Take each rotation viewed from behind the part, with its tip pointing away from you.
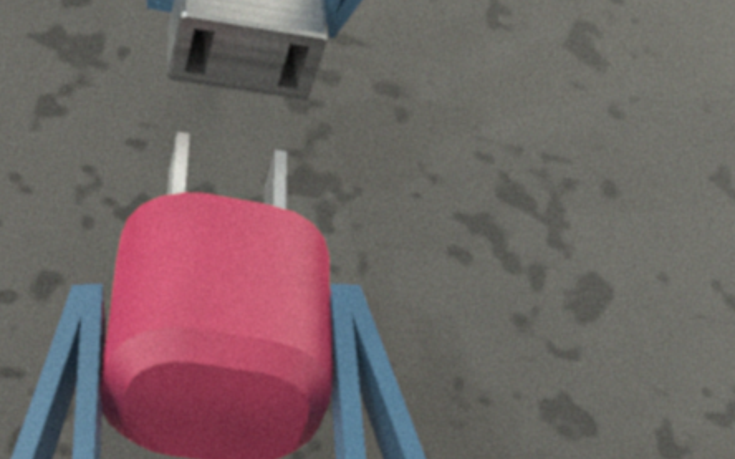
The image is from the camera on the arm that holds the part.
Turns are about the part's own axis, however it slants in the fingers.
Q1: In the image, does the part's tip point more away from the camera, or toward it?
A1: away
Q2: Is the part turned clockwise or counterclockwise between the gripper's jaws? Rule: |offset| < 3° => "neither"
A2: clockwise
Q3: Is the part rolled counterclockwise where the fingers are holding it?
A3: no
